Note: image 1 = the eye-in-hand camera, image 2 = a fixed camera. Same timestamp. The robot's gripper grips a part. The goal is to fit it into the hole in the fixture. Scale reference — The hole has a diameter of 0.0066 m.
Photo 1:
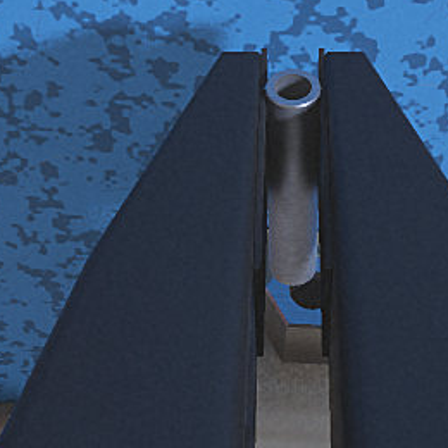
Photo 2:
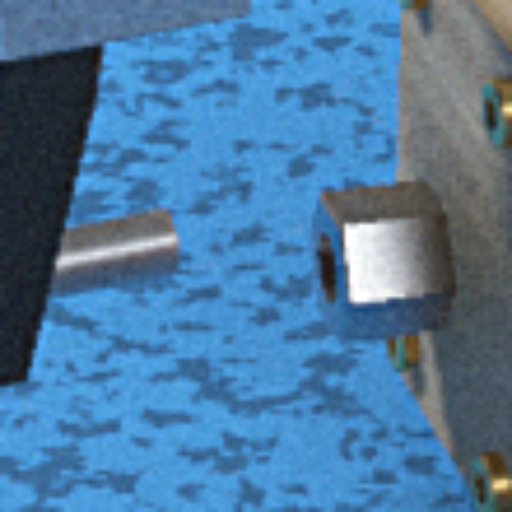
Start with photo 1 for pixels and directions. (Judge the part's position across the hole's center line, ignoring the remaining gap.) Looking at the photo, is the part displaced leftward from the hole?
Yes
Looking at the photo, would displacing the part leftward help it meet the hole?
No
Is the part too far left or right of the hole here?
left
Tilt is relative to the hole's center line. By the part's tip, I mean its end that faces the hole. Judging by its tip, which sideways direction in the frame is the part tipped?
Right
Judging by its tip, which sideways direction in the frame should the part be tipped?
Left
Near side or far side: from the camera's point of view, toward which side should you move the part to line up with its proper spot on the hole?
Far side
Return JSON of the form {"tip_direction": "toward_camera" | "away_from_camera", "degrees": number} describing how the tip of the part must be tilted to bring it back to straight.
{"tip_direction": "away_from_camera", "degrees": 2}
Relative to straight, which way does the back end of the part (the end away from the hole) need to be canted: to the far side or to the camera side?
Camera side
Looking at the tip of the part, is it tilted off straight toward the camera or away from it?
Toward
